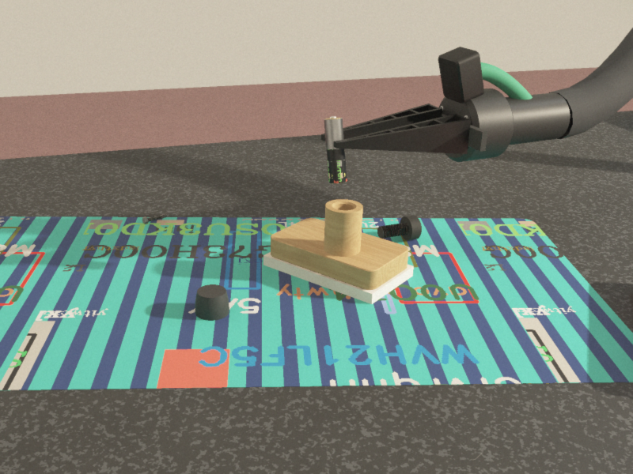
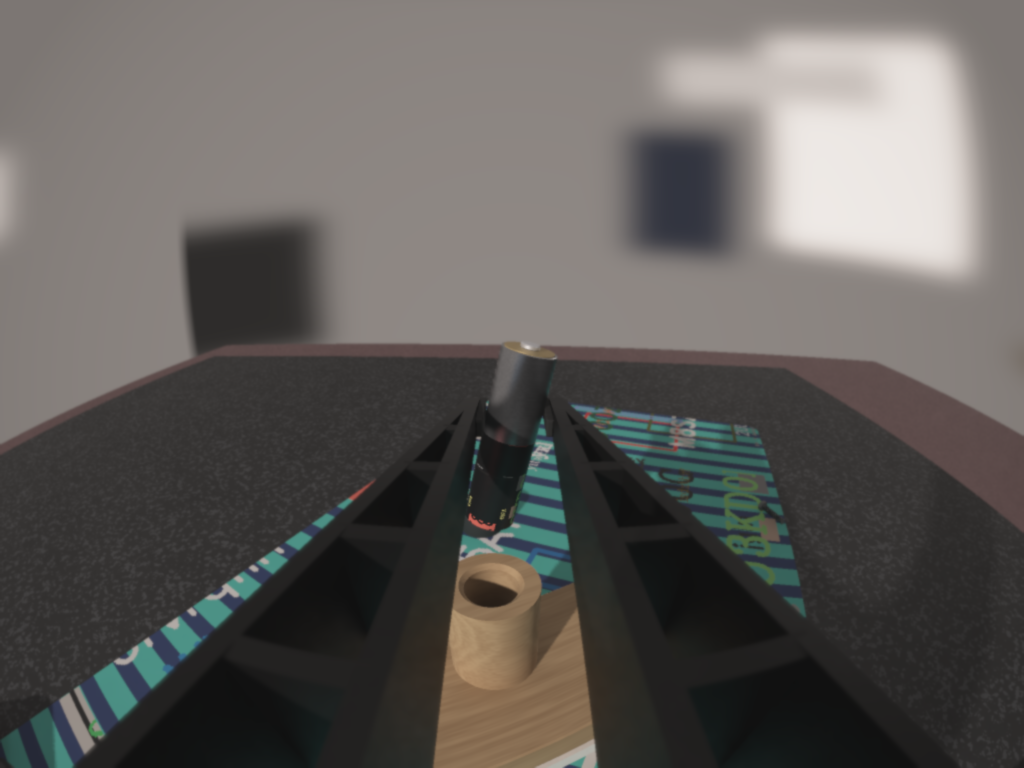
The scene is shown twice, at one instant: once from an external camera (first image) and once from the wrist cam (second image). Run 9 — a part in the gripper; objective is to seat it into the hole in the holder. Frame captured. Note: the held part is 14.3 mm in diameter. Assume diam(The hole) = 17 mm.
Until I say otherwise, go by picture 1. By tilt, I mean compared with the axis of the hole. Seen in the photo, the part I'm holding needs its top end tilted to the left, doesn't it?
No
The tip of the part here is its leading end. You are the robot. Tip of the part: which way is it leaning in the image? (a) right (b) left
a
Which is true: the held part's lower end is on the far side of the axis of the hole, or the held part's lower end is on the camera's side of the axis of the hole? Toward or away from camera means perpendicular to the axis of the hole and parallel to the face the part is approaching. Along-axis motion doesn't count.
camera's side
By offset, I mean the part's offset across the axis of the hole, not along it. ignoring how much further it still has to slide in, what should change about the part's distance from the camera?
make it farther
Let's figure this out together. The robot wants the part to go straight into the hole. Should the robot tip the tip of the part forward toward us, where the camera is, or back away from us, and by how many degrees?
Back away from us, 11 degrees.
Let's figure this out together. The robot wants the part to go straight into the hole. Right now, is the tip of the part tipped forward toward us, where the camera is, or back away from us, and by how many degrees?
Forward toward us, 11 degrees.
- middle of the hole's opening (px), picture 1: (344, 205)
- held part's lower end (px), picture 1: (338, 182)
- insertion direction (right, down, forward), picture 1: [-0.03, 0.92, 0.40]
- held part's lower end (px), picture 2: (489, 516)
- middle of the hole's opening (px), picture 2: (491, 584)
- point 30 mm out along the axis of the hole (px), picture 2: (488, 503)
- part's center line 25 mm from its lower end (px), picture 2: (507, 439)
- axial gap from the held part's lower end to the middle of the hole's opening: 0.0211 m
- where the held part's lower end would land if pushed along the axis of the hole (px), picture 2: (491, 569)
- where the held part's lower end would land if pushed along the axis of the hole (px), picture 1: (337, 207)
